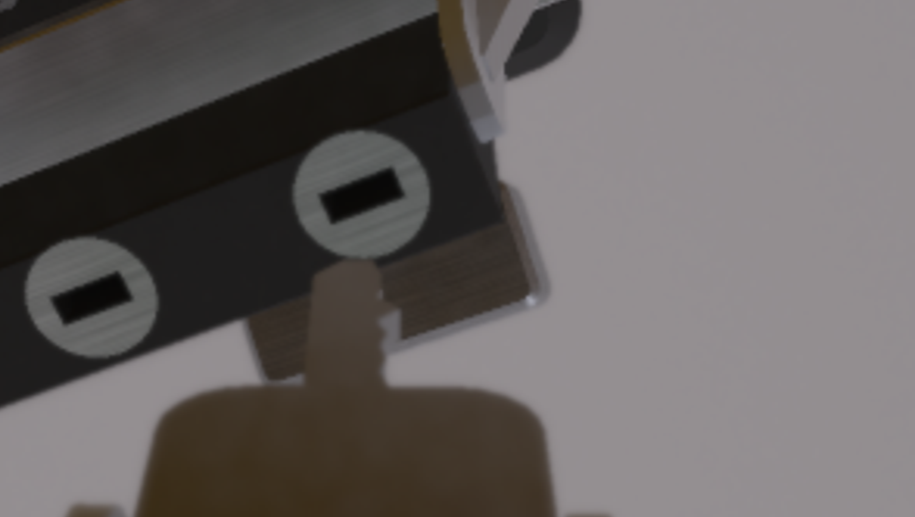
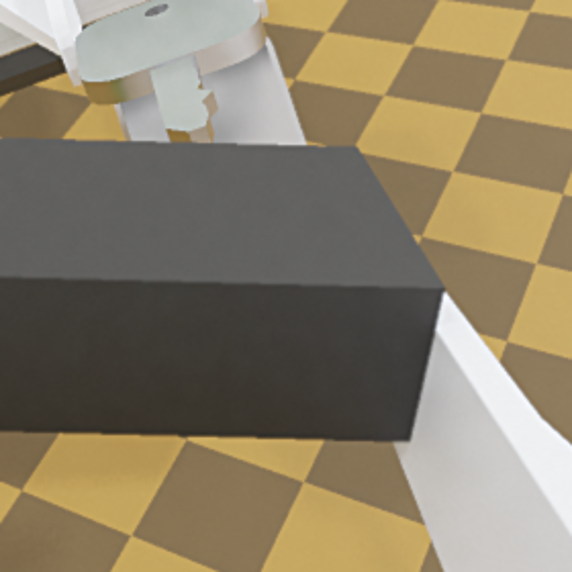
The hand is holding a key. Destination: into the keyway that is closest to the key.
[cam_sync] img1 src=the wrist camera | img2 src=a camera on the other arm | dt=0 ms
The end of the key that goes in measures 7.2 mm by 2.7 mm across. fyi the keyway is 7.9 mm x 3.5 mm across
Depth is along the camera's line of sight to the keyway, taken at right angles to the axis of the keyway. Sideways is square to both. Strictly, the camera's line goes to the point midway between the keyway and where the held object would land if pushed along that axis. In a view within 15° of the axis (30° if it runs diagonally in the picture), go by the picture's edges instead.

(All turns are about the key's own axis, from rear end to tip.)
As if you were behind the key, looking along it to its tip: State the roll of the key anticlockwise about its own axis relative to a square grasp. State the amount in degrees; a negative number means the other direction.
-0.1
